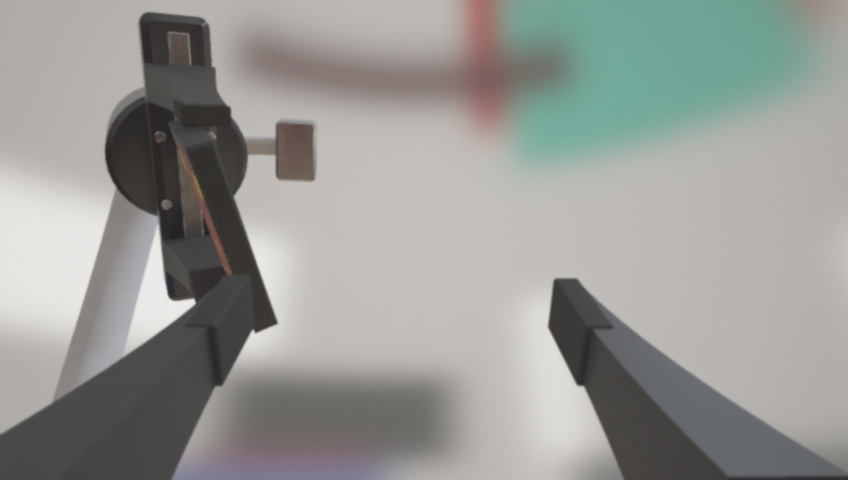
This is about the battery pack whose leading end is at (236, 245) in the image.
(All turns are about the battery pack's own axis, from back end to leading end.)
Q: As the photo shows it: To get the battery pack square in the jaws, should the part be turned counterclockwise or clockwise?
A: clockwise

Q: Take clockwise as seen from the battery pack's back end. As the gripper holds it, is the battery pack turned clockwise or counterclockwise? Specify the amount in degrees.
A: clockwise, 15°

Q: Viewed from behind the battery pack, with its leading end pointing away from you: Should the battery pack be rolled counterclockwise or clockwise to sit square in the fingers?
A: counterclockwise

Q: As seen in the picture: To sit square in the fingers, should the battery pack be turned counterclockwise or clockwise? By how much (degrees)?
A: clockwise, 15°
